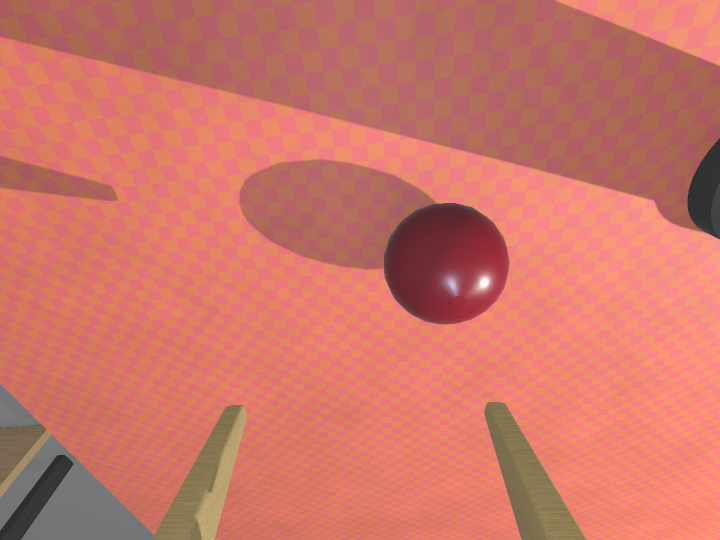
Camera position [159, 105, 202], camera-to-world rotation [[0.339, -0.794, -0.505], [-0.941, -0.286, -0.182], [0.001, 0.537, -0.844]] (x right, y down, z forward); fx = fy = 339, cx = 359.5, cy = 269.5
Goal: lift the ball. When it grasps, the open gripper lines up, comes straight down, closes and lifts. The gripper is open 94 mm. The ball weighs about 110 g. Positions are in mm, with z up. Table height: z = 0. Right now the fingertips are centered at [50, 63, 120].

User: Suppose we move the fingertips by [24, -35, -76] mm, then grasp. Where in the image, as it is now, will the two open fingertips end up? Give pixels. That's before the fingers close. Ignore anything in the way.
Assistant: [352, 279] and [519, 277]

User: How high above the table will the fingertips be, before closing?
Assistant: 44 mm

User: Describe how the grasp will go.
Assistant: It's held firmly, and lifts cleanly.

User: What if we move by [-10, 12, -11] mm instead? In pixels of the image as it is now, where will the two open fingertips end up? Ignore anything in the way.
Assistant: [221, 395] and [441, 393]

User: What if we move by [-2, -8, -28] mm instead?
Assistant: [278, 363] and [479, 361]

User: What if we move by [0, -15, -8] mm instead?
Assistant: [287, 401] and [511, 399]

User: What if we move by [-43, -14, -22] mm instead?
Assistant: [270, 427] and [452, 425]
